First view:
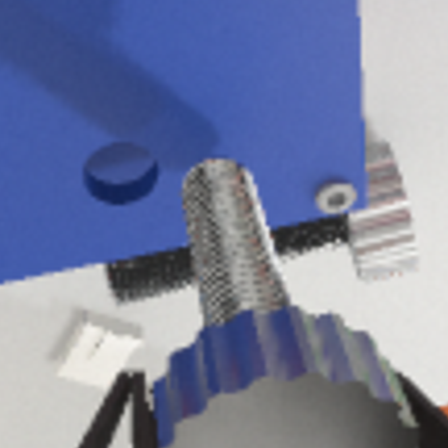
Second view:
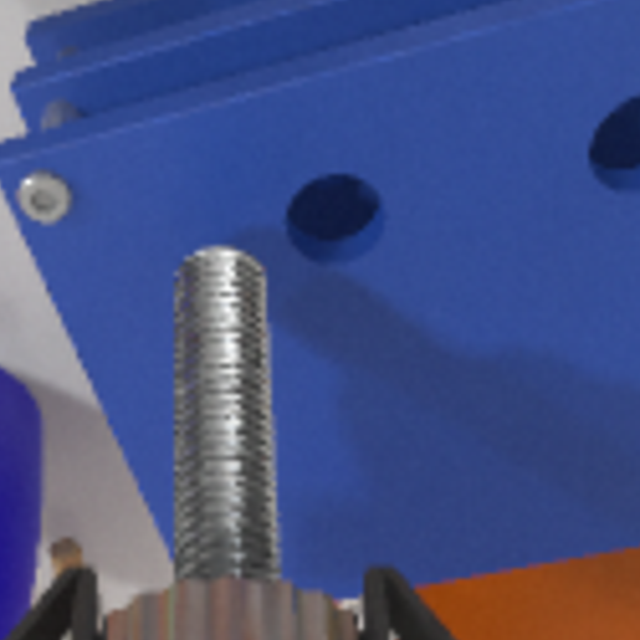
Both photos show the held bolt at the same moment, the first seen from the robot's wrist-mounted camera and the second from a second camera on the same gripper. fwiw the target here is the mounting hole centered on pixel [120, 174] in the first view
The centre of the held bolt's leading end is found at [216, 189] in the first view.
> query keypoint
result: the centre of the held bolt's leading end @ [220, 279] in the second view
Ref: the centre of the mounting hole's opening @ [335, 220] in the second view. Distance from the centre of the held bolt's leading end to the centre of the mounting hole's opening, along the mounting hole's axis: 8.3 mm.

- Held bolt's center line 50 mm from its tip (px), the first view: [264, 384]
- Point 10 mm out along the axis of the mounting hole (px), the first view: [123, 212]
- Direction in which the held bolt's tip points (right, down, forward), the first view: [0.02, -0.61, 0.79]
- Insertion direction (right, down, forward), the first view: [0.00, -0.75, 0.66]
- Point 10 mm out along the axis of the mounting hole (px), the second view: [340, 263]
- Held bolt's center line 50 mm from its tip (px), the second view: [228, 614]
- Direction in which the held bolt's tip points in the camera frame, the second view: [-0.02, -0.85, 0.52]
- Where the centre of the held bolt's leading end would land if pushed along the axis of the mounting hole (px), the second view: [220, 244]
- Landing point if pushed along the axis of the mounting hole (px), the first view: [211, 157]

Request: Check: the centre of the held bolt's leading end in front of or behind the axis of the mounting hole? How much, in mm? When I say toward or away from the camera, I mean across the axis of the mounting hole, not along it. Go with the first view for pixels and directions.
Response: In front, 1 mm

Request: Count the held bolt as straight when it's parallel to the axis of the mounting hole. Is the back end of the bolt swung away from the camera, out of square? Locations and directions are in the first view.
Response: No

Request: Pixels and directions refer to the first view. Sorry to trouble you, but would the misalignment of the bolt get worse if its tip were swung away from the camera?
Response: Yes

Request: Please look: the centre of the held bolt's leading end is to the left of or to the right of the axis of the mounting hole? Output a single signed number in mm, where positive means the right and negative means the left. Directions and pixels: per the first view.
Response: 15

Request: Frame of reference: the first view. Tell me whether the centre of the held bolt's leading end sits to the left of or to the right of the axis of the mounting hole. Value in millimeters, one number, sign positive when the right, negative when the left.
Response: 15

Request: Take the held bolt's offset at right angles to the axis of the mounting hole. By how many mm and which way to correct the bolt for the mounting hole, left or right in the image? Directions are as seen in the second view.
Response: 15 mm right

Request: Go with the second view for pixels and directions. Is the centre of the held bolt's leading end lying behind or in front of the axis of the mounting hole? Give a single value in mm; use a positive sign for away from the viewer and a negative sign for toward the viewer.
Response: 2
